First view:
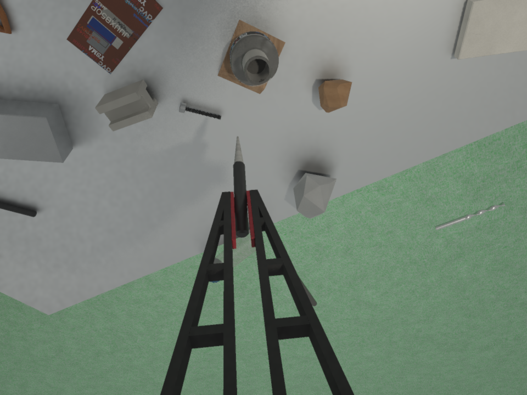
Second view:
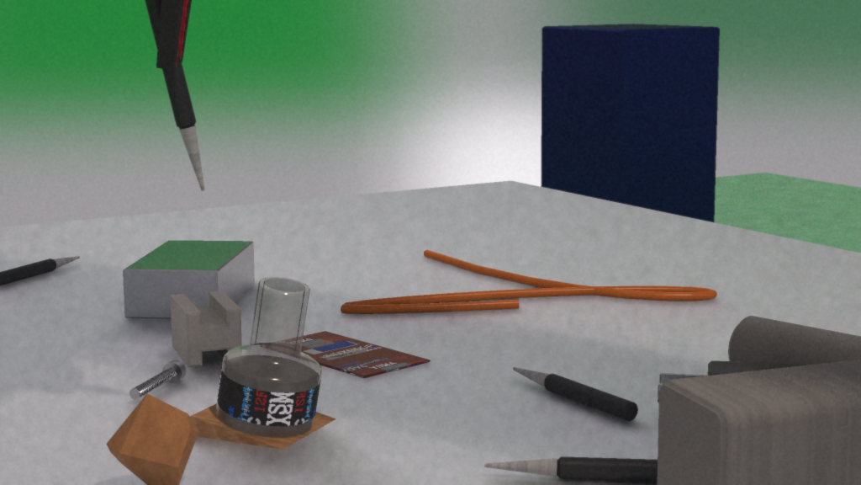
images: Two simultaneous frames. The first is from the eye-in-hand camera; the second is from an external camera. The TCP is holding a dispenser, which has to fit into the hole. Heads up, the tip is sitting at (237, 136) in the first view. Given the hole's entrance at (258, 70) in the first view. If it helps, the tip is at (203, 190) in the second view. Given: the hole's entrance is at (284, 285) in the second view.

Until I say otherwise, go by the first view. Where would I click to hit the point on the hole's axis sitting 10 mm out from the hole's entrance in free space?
(259, 74)
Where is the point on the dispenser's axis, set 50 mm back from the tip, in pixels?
(240, 209)
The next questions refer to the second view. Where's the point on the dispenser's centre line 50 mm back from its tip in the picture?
(164, 36)
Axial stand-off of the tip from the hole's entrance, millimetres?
22.4 mm
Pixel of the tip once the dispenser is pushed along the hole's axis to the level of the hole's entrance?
(194, 257)
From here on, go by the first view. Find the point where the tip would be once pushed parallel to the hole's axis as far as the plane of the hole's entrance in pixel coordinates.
(236, 122)
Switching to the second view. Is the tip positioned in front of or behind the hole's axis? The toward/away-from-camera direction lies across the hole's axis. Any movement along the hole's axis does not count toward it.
behind
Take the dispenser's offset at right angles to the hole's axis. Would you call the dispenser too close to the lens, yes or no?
No
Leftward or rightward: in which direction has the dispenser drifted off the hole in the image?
Leftward
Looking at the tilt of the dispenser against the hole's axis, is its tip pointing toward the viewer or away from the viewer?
toward
